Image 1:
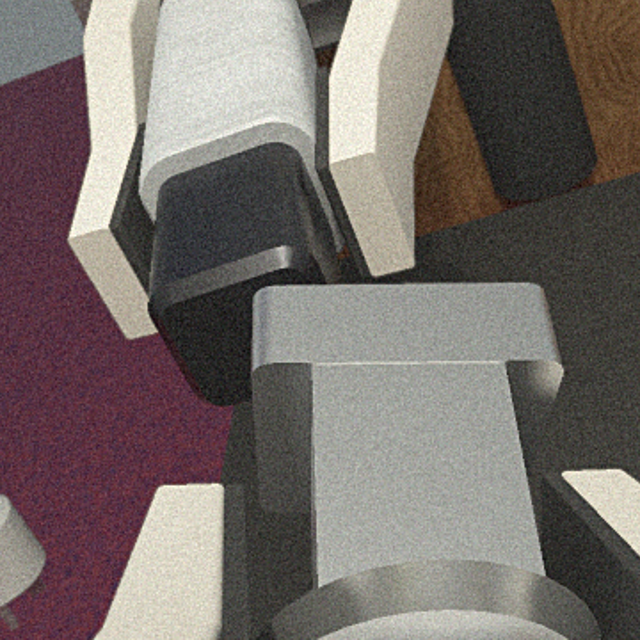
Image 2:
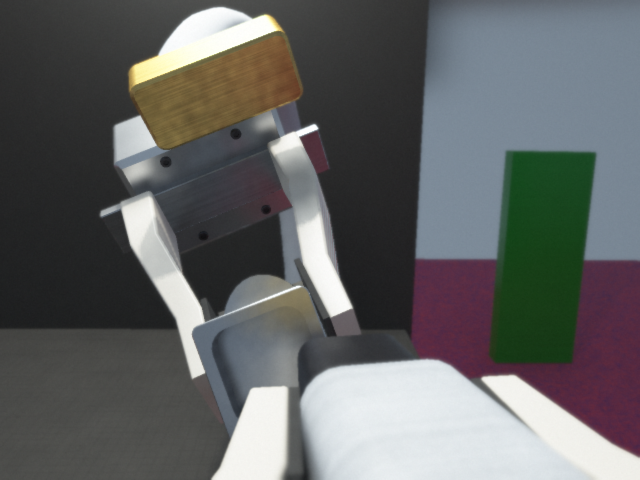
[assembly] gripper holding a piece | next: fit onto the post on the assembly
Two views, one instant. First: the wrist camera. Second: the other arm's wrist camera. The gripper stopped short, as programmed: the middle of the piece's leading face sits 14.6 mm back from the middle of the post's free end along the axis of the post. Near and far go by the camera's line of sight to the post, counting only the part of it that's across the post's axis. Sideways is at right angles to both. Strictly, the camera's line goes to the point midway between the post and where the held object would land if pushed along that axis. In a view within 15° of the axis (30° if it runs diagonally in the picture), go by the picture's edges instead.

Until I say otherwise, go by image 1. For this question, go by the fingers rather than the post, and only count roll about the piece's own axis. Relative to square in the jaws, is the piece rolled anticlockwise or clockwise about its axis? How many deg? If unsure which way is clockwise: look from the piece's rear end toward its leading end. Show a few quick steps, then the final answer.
Across its leading end, its midline runs from (257,369) to (524,366)
Square in the fingers, that would run from (257,366) to (523,369)
So it's rolled about 2° anticlockwise
Answer: 2° anticlockwise
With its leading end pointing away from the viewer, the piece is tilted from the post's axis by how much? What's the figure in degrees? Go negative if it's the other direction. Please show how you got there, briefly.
Leading end at (390,368)
30 mm back along its center line: (414,616)
If it were straight, that would be at (438,581)
The difference has a component of 38.4 px away from the viewer
At about 6.17 px/mm, that's 38.4 / 6.17 = 6.2 mm
Its rear end leans asin(6.2 / 30) = 12° that way, so its leading end points toward the viewer
Answer: -12
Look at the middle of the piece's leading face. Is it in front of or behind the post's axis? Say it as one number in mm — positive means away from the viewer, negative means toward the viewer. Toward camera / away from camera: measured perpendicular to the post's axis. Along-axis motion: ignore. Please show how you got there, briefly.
Image 1: leading end at (390,368), post at (253,340)
Image 2: leading end at (269,364), post at (349,383)
Let g be the gap along the axis, d the offset away from image 1's camera, and s the offset to the right in image 1
s ≈ 17.0 mm
In image 1 it looks 4.3 mm out along the axis: 0.66 g + 0.75 d - 0.07 s = 4.3
In image 2 it looks 14.5 mm out along the axis: 0.39 g - 0.89 d + 0.24 s = 14.5
Solving: g = 14.4 mm, d = -5.4 mm
Answer: -5.4
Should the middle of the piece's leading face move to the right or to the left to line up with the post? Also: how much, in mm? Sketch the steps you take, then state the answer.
Leading end at (390,368), post at (253,340)
Gap along the axis ≈ 14.6 mm
Pushed straight on, it lands at (374,293)
Its miss has a component of 125.3 px to the right
Scale that way ≈ 7.38 px/mm
Offset = 125.3 / 7.38 = 17.0 mm
Answer: 17.0 mm left
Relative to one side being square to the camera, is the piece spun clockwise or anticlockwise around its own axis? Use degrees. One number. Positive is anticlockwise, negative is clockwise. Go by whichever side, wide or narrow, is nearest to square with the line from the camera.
-7
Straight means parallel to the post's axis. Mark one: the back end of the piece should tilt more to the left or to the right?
right
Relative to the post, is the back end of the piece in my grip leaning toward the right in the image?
No
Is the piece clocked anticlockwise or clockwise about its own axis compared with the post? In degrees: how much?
19° clockwise
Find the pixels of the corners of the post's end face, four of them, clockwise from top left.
(155,309), (299,262), (346,369), (213,411)
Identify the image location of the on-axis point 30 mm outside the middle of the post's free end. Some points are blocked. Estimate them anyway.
(263,517)
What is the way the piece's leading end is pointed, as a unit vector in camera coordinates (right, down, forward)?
[0.00, -0.72, 0.69]
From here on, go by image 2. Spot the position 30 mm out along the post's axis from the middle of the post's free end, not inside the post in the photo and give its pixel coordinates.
(327,348)
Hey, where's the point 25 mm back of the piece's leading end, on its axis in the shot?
(275,353)
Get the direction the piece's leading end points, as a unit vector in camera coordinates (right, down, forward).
[0.01, -0.09, -1.00]
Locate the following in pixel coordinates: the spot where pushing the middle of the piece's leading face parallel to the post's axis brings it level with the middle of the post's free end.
(273,384)
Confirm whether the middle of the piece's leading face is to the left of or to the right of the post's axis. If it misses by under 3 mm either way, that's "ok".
left
